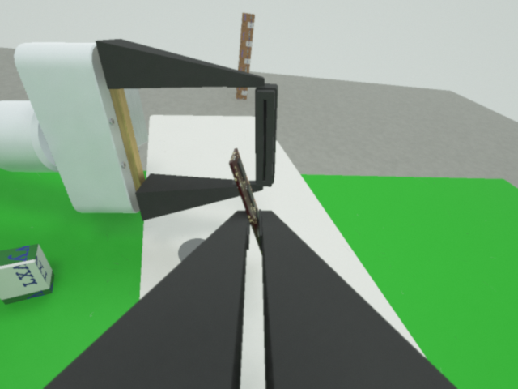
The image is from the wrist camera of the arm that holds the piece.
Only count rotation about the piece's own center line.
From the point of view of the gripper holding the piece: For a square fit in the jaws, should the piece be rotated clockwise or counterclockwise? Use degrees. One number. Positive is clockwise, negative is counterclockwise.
18.3
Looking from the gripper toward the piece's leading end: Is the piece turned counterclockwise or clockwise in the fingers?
Counterclockwise
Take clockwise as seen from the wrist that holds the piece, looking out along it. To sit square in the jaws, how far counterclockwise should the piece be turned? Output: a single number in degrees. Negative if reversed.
-18.3
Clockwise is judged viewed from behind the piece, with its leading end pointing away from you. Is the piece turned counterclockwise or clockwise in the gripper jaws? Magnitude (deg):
18.3° counterclockwise
